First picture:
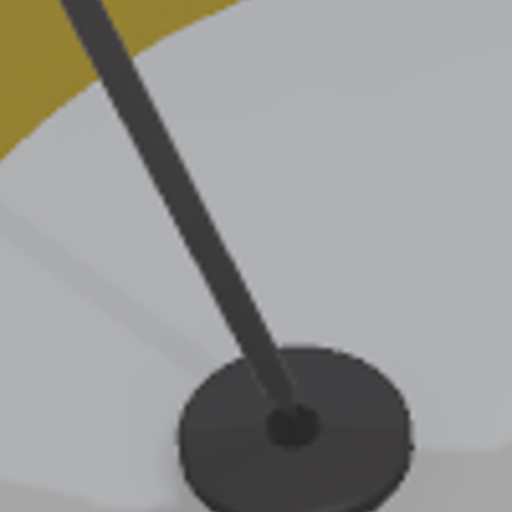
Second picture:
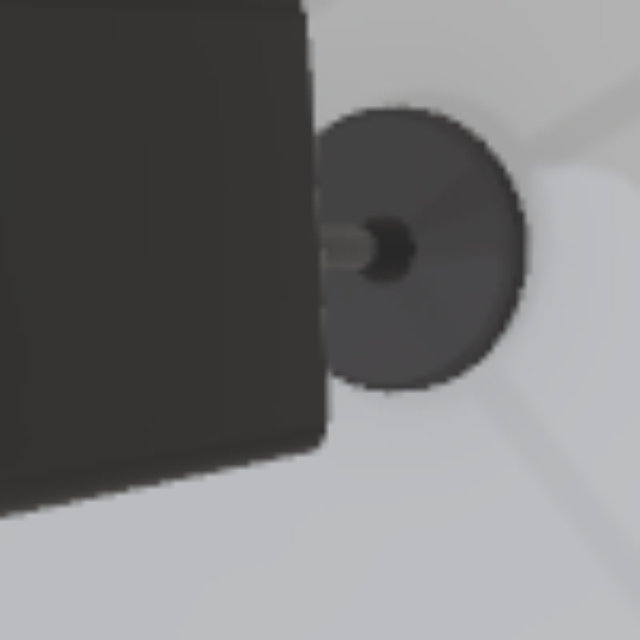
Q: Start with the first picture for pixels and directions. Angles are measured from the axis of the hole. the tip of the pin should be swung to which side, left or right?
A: left
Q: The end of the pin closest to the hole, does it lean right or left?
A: It leans right.
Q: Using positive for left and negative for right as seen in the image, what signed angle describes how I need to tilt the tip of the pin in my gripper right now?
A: 13°
